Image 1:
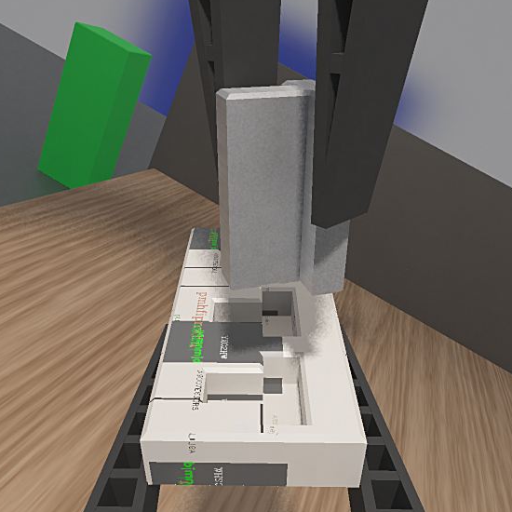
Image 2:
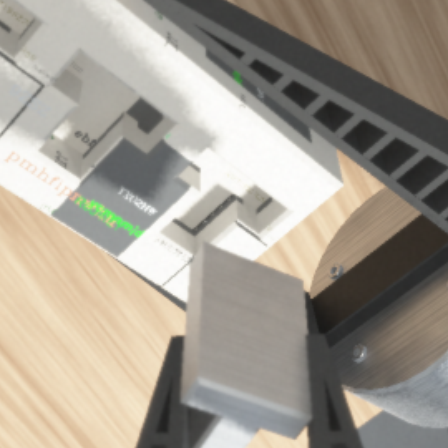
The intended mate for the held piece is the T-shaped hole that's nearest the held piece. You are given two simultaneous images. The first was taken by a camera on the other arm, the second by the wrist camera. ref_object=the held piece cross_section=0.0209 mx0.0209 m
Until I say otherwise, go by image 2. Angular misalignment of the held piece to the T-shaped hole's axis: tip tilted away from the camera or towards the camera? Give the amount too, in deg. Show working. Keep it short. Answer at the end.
If it were straight, the held piece would be seen about 42° from end-on
It's seen about 40° from end-on
Its back end leans 42 - 40 = 2° towards the camera, so its tip points away from the camera
=> away, 2 degrees
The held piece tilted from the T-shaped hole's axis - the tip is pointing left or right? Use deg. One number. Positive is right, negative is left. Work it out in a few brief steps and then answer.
Tip at [230, 296]
30 mm back along its center line: [228, 410]
If it were straight, that would be at [235, 414]
The difference has a component of 7.0 px left
At about 5.84 px/mm, that's 7.0 / 5.84 = 1.2 mm
Its back end leans asin(1.2 / 30) = 2° that way, so its tip points right
=> 2
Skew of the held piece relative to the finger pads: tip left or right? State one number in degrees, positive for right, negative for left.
0
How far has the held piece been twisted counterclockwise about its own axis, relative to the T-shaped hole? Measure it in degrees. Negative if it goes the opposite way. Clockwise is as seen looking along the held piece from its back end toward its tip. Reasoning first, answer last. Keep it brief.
Across its tip, its midline runs from [184, 279] to [274, 312]
Matched to the T-shaped hole, that would run from [192, 269] to [265, 321]
So it's rolled about 17° counterclockwise
=> 17
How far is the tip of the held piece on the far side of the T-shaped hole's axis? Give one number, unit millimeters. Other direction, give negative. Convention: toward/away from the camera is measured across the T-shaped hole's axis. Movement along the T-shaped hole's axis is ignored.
-3.1
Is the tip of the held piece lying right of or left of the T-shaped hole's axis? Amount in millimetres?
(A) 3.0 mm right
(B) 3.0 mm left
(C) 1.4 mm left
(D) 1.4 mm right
A
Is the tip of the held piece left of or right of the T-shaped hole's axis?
right
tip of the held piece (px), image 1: [274, 277]
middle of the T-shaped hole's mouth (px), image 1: [253, 384]
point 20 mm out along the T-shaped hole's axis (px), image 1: [253, 316]
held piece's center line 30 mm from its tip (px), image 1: [278, 127]
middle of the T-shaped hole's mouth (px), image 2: [212, 215]
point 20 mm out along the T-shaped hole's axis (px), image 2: [214, 275]
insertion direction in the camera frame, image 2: [-0.04, -0.70, 0.71]
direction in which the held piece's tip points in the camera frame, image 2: [0.00, -0.67, 0.74]
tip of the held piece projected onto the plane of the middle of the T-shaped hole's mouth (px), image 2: [225, 203]
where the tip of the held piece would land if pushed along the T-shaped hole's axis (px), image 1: [271, 385]
